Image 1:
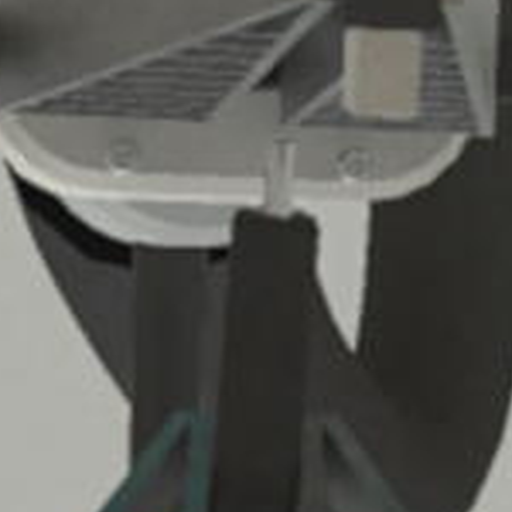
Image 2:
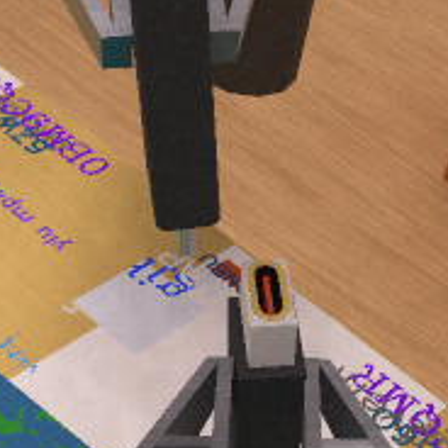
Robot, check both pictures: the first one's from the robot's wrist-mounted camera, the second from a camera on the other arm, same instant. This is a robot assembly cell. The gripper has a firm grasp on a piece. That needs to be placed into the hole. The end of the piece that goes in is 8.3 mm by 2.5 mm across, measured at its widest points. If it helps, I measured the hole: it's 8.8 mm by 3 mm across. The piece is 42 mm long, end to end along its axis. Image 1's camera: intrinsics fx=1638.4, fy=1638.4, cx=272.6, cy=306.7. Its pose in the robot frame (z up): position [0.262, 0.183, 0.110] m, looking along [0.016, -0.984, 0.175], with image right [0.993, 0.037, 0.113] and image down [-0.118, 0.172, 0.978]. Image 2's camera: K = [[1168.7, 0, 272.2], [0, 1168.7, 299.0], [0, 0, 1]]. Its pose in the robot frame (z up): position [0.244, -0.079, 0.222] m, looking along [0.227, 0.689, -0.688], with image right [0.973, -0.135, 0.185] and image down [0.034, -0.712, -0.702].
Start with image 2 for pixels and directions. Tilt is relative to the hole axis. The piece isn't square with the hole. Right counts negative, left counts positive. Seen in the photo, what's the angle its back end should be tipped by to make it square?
-3°
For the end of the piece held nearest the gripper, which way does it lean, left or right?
left
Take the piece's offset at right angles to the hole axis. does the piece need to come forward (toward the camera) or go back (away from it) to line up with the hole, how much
forward, 7.4 mm
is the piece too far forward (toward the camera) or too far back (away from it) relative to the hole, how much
too far back, 7.4 mm
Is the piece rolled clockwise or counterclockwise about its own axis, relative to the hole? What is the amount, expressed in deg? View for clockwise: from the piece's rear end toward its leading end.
counterclockwise, 3°
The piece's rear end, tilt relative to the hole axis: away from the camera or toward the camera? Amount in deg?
away, 3°
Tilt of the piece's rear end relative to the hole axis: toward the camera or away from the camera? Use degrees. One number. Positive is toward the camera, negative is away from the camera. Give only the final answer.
-3
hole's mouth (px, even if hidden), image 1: (378, 113)
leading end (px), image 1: (281, 139)
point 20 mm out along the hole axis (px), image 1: (368, 315)
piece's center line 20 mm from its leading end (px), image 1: (264, 354)
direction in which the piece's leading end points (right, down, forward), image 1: [0.08, -0.99, -0.12]
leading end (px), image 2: (186, 236)
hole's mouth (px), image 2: (268, 290)
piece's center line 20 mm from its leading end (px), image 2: (175, 105)
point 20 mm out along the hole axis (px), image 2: (274, 166)
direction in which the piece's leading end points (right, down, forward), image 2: [0.01, 0.73, 0.68]
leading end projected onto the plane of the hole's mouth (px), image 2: (186, 249)
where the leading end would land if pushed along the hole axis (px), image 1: (282, 115)
